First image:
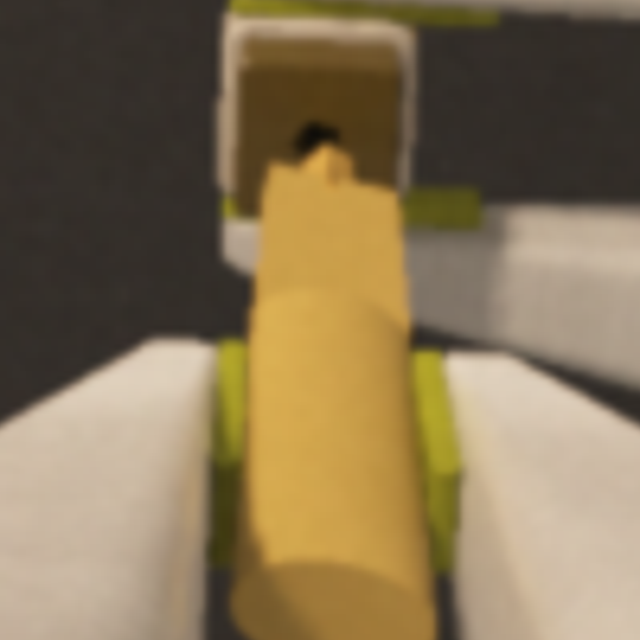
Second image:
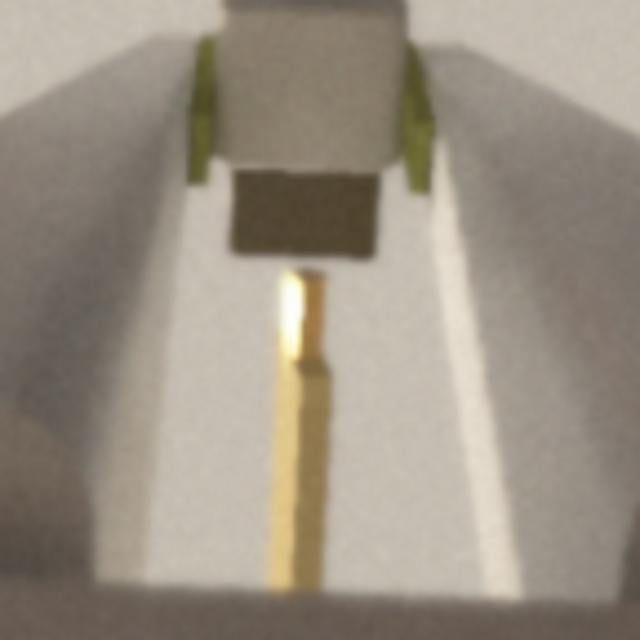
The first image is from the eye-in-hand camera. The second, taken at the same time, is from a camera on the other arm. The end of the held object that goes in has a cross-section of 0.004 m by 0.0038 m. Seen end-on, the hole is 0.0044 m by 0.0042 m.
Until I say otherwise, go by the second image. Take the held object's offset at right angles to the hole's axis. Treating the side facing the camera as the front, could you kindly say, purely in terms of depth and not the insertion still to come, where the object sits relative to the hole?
In front of it

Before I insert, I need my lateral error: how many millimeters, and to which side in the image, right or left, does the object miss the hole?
1 mm, right

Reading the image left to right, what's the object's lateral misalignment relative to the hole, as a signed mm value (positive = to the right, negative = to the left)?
+1 mm

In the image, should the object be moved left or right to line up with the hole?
Left
